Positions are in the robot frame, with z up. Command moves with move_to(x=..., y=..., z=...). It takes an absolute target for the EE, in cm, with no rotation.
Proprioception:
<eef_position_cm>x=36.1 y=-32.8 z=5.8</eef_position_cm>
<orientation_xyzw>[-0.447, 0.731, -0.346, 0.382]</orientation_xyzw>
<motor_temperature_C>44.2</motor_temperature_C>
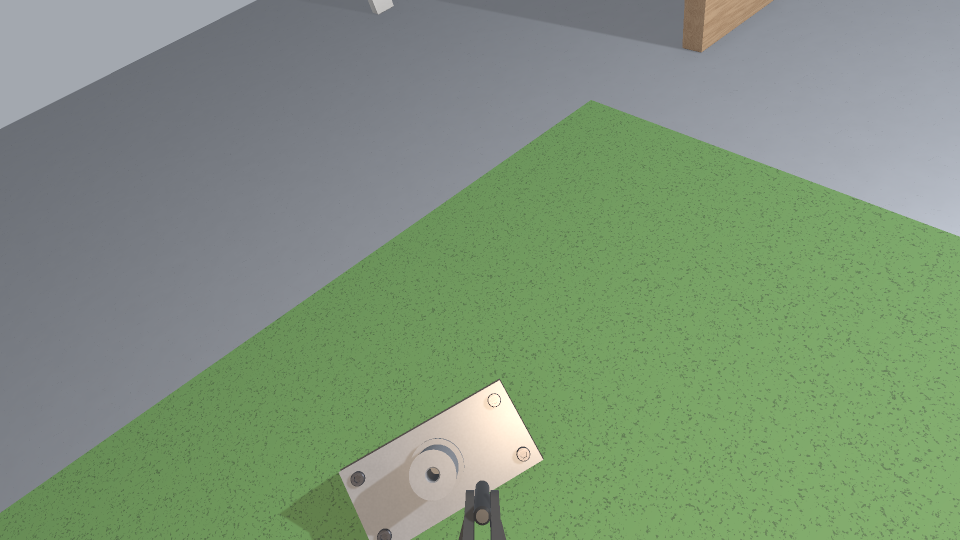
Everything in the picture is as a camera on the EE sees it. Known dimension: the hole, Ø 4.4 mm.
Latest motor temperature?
44.2 C
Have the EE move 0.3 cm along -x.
move_to(x=35.8, y=-32.8, z=5.8)
